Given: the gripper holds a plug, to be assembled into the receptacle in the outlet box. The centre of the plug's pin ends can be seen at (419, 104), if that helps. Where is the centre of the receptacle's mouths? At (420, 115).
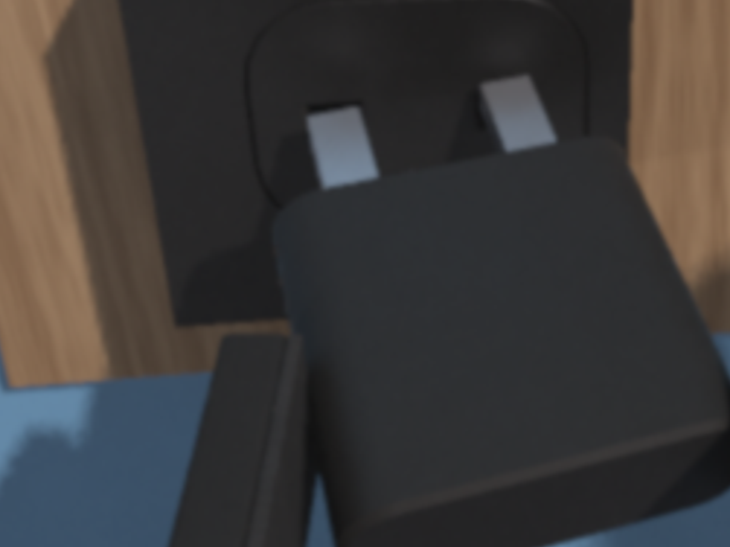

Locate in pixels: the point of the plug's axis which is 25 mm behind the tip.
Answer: (470, 256)
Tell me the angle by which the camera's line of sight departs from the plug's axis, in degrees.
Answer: 47°
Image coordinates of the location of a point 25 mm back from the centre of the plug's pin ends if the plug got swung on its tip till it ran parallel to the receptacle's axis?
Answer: (425, 224)
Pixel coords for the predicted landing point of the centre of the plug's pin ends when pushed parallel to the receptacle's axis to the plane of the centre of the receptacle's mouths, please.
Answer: (418, 91)
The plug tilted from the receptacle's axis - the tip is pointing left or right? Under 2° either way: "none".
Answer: left
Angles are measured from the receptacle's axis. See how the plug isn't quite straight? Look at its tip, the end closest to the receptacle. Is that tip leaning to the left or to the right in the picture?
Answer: Left
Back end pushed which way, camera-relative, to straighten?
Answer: Toward the camera.
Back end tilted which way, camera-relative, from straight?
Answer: Away from the camera.
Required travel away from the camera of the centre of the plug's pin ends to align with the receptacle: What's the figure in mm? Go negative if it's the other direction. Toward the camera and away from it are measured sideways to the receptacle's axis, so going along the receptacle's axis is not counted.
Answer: 3.8
